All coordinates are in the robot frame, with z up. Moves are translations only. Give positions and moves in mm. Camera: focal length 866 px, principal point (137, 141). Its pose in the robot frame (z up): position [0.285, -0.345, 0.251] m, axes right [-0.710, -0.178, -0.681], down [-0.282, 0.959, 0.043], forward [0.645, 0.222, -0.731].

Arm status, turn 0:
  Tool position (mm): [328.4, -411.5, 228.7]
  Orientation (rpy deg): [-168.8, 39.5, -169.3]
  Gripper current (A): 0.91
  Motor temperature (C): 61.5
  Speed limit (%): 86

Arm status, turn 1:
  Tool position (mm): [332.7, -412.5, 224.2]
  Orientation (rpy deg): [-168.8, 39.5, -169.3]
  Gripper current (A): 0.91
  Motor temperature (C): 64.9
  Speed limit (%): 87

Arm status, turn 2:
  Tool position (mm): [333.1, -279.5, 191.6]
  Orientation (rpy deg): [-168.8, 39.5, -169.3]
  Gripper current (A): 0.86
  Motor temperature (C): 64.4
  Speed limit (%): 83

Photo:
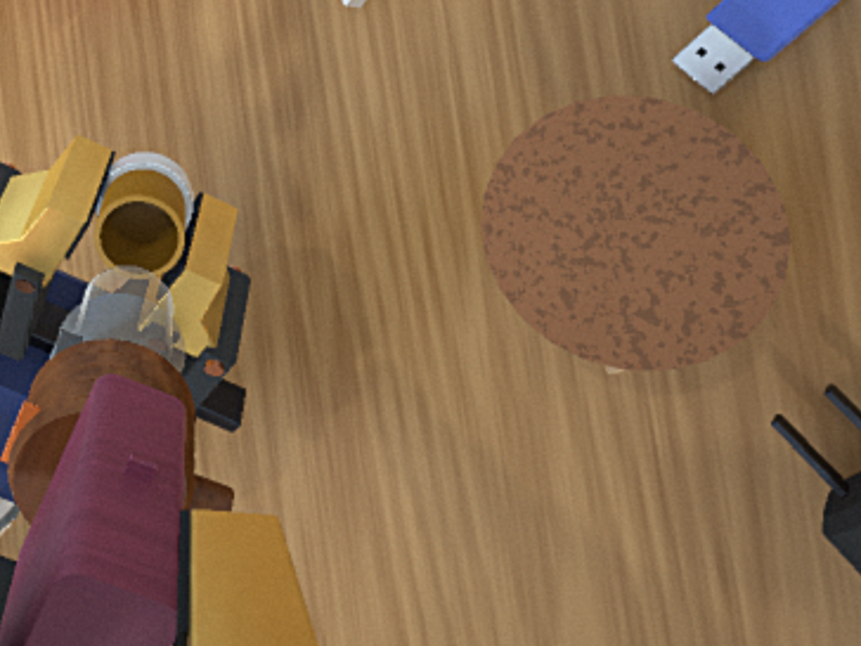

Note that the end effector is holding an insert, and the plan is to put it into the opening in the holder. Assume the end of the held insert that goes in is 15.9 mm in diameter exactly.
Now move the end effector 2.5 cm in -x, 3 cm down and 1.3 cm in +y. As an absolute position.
[308.1, -266.5, 161.6]
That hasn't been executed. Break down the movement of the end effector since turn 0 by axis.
[4.7, 132.0, -37.1]
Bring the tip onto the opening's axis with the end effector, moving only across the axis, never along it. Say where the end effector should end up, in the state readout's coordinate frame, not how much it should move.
[333.1, -279.6, 191.6]
